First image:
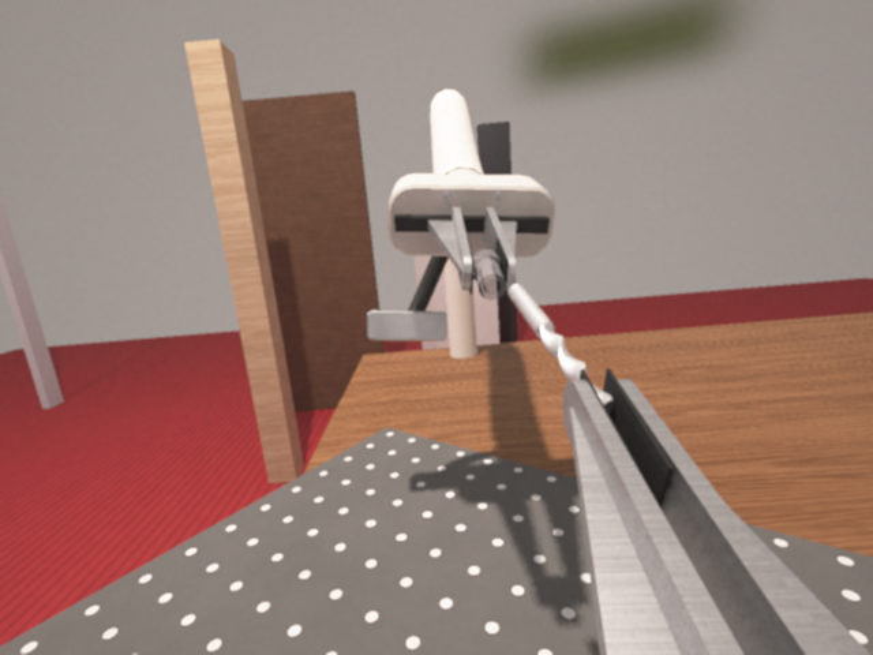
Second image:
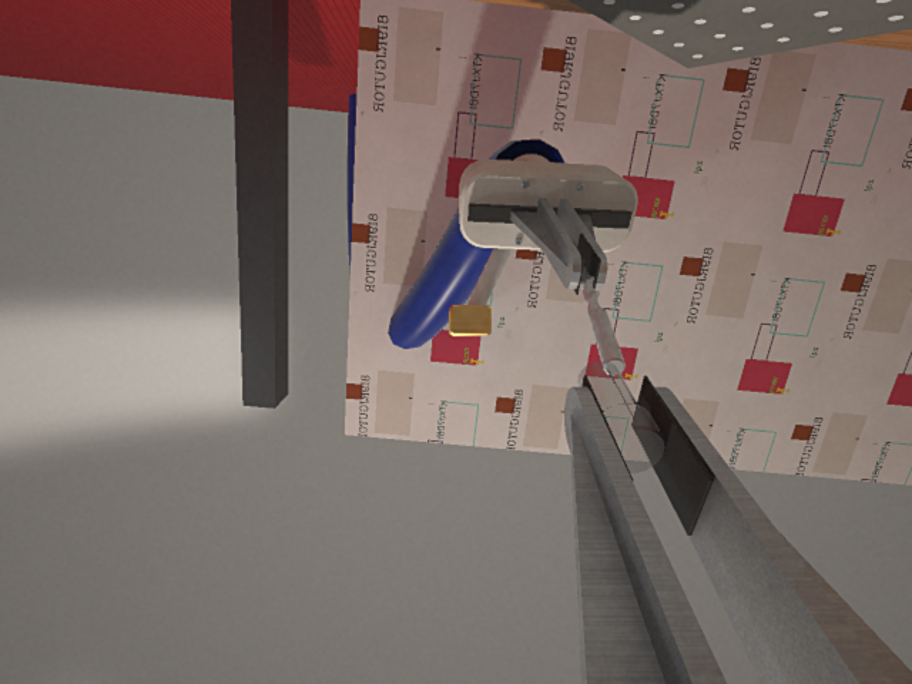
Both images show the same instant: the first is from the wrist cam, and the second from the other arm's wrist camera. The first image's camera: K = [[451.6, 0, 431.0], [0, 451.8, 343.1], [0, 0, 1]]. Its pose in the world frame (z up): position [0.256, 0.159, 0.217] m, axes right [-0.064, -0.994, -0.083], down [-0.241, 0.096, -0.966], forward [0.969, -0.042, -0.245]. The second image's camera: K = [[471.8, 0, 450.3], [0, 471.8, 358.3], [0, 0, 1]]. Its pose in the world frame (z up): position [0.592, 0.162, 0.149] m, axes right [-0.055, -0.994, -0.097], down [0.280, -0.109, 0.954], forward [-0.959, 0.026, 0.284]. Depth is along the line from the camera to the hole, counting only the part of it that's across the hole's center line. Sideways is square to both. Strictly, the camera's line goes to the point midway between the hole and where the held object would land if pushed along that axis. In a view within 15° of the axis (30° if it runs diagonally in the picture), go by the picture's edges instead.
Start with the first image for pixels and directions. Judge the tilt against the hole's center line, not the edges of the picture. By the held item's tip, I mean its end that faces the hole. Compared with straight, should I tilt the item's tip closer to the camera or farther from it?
Farther from the camera.
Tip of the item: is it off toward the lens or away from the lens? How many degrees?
Toward the lens, 3°
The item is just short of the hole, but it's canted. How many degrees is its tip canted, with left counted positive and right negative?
+7°
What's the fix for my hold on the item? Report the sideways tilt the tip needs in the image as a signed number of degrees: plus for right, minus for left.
7°
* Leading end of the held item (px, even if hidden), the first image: [515, 290]
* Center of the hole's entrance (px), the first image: [492, 287]
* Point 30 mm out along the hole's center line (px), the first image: [501, 316]
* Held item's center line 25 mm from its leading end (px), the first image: [534, 316]
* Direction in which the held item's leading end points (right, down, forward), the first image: [-0.13, -0.48, 0.87]
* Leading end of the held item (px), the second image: [614, 367]
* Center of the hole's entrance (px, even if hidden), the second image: [598, 378]
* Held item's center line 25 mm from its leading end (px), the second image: [603, 331]
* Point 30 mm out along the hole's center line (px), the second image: [575, 331]
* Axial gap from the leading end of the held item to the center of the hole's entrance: 10 mm
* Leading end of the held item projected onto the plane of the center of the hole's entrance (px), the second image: [624, 386]
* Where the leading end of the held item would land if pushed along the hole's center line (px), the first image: [511, 281]
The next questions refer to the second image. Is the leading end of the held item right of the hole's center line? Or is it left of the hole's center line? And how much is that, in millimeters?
6 mm right
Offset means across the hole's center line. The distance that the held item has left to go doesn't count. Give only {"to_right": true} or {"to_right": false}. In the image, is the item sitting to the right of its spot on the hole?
{"to_right": true}
